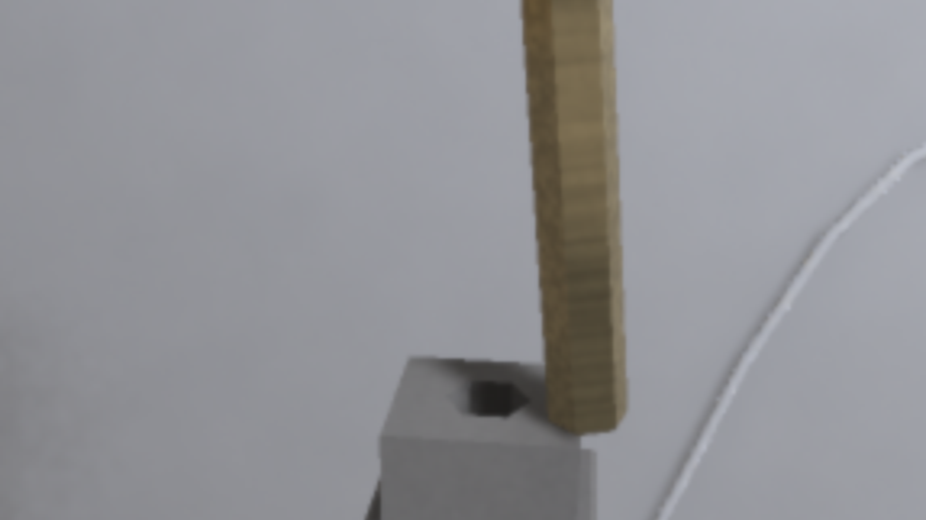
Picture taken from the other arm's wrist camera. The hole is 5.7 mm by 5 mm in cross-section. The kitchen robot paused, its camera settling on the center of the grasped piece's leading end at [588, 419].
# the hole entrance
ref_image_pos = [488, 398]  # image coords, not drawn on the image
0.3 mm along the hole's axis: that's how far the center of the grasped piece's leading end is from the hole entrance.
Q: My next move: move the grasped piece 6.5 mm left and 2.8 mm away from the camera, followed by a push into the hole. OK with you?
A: No. Tilt the grasped piece's rear end 6° right, pivoting on its tip. Turn it 12° clockwise, as seen from its rear end. Then make that move, and push it straight in.
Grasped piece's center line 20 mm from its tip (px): [572, 103]
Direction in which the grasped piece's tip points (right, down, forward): [0.07, 0.93, 0.35]
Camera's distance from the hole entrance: 7.0 cm
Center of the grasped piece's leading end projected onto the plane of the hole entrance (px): [588, 424]
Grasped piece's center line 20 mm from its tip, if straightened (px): [609, 103]
